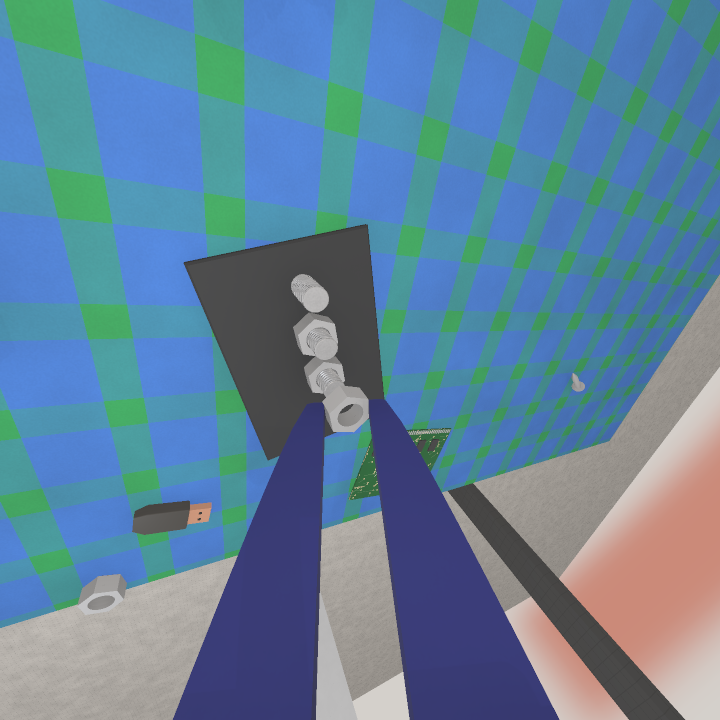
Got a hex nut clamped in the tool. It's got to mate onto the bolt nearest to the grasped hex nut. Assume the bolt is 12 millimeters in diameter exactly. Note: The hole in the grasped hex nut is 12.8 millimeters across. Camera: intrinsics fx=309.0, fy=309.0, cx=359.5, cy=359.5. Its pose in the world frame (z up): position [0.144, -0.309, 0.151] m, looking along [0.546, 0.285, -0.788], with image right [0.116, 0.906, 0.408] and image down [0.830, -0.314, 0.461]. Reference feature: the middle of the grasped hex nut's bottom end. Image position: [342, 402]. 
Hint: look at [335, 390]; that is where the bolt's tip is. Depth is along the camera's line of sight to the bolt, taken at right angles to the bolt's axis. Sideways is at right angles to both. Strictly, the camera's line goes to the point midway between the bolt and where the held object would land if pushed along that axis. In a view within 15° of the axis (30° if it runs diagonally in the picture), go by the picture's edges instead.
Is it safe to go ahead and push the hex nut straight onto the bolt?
Yes. It's lined up and straight, so guide it straight on.
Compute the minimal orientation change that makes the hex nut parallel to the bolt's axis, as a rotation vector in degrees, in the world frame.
[0, 0, 0]
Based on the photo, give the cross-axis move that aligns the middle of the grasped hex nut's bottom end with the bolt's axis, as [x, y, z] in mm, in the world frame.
[0.3, 0.2, 0.0]
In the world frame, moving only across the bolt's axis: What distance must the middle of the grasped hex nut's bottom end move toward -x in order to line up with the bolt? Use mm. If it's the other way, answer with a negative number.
-0.3
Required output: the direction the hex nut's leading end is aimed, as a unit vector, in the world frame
[0.00, 0.00, -1.00]
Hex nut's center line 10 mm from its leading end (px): [350, 415]
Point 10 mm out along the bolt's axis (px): [342, 401]
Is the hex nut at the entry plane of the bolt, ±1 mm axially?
No
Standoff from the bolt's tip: 11.2 mm
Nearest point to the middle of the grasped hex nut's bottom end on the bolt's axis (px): [343, 403]
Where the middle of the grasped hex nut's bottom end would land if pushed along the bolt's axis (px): [334, 390]
